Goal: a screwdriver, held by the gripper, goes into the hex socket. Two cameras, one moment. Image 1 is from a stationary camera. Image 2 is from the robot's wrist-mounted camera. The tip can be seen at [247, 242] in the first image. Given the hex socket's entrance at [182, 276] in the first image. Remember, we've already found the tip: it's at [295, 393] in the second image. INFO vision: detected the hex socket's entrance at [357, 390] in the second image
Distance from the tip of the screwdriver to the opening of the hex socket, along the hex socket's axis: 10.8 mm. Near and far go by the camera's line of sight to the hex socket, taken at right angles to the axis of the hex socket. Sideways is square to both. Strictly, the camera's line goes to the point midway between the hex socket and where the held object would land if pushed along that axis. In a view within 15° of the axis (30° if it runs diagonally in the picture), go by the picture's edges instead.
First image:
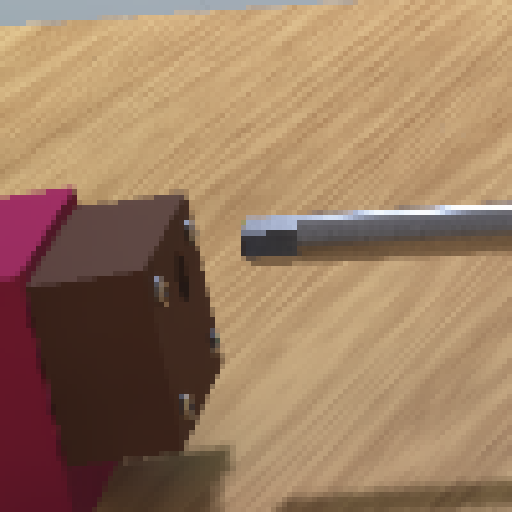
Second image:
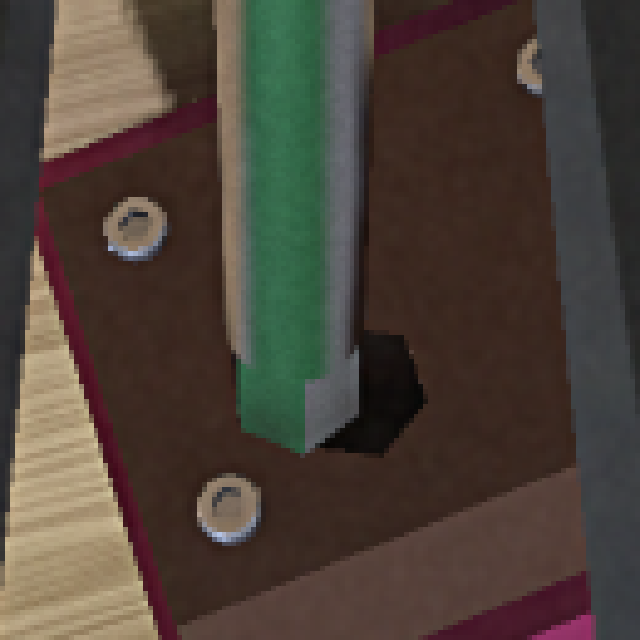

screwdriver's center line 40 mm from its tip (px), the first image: [481, 229]
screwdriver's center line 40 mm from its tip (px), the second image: [295, 47]
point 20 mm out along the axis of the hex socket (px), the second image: [311, 266]
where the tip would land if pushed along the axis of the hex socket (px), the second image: [320, 456]
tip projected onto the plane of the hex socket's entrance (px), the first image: [182, 251]
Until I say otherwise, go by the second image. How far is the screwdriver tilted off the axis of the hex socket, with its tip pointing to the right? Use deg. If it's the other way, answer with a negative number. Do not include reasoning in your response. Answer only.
-10
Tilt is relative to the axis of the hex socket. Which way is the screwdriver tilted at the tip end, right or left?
Left
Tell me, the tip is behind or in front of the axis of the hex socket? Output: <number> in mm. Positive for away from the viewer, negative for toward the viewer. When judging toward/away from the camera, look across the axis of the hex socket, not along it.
-3.0
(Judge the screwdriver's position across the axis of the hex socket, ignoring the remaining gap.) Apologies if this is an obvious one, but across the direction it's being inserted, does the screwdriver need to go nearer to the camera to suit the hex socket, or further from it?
further
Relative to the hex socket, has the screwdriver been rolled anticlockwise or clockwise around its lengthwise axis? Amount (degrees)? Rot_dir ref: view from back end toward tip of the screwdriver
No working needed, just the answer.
clockwise, 11 degrees
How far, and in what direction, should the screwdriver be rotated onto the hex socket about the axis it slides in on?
11 degrees counterclockwise
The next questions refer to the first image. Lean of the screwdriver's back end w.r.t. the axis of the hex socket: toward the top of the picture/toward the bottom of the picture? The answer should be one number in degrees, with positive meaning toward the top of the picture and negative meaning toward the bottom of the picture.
-4
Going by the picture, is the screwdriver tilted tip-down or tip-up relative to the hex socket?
tip-up
